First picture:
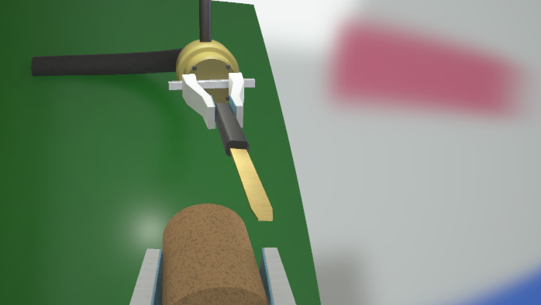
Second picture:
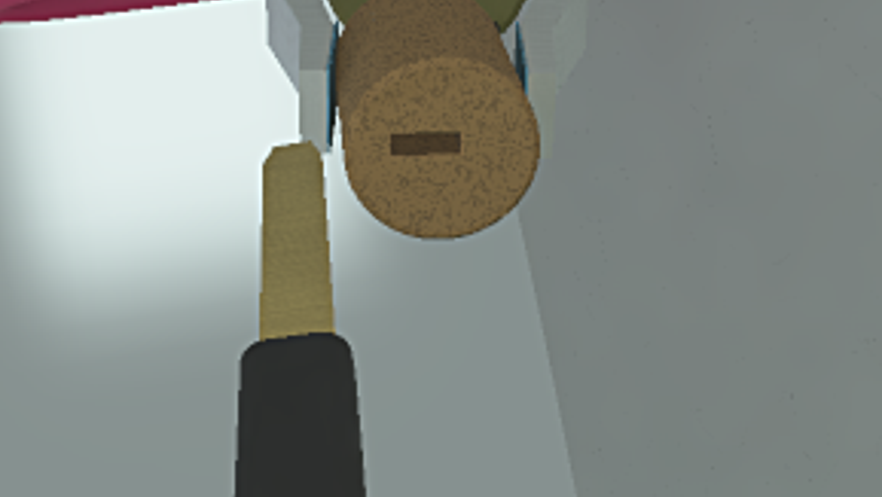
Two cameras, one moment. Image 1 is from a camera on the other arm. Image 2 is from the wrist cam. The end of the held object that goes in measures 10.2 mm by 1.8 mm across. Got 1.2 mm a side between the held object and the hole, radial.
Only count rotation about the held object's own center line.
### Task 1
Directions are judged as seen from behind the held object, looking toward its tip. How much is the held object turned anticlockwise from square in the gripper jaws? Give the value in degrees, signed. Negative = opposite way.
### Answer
8
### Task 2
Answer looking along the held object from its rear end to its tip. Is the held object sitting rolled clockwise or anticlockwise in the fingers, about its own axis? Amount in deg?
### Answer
8° anticlockwise
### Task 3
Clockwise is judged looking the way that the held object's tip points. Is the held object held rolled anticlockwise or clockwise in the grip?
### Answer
anticlockwise
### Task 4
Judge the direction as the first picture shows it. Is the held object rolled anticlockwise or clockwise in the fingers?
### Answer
clockwise
